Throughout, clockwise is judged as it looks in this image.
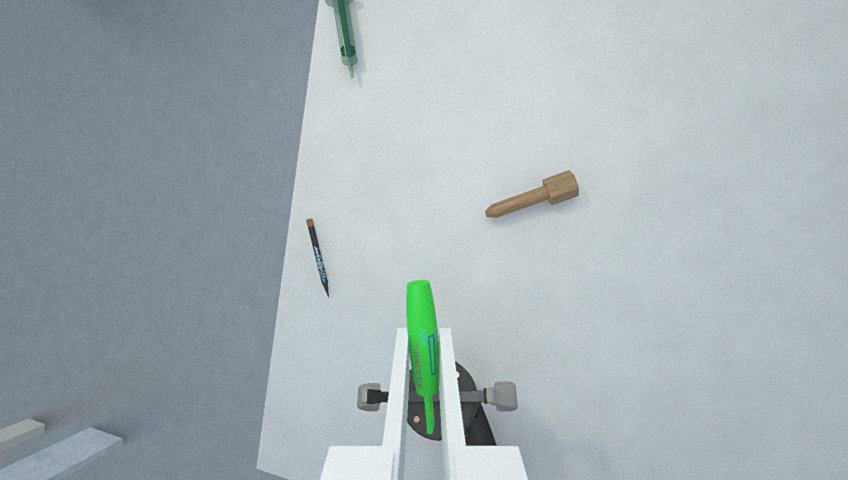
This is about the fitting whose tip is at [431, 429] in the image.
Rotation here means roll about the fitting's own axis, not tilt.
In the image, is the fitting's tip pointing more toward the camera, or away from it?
away
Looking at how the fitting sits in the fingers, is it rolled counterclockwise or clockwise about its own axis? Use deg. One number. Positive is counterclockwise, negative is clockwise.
-12
